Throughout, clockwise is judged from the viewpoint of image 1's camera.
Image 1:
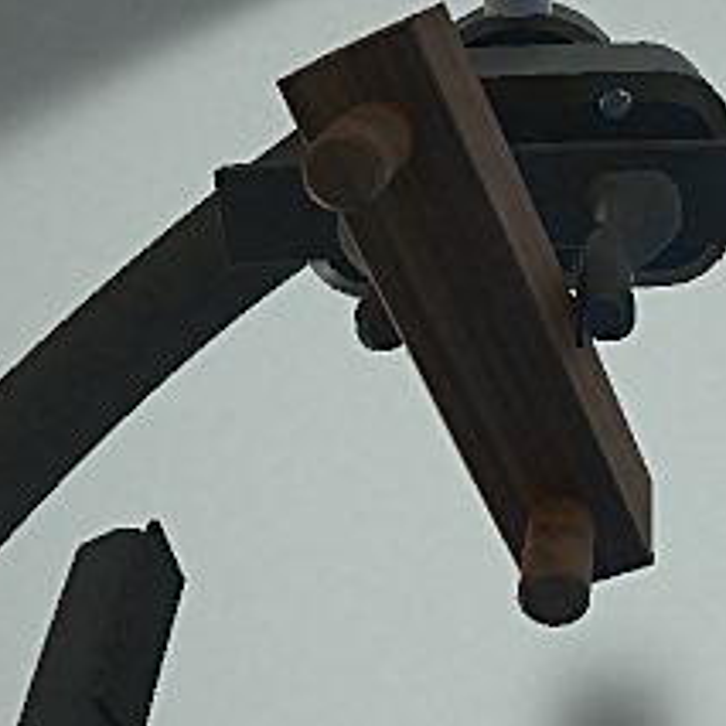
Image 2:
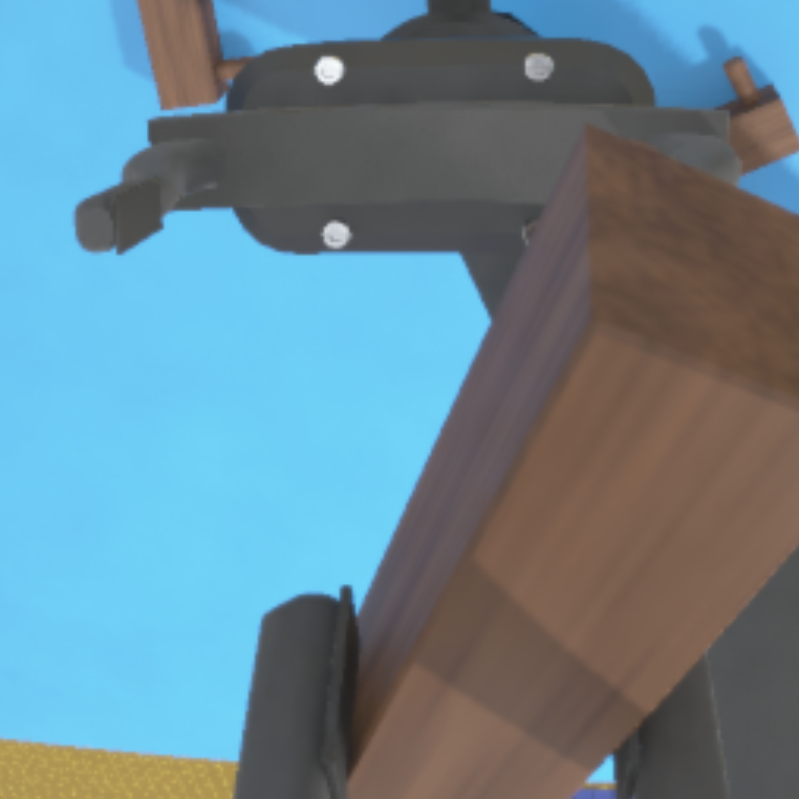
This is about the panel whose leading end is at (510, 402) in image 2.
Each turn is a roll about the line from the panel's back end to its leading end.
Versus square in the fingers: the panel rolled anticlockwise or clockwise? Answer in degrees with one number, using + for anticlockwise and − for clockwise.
20
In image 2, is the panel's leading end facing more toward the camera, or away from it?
away
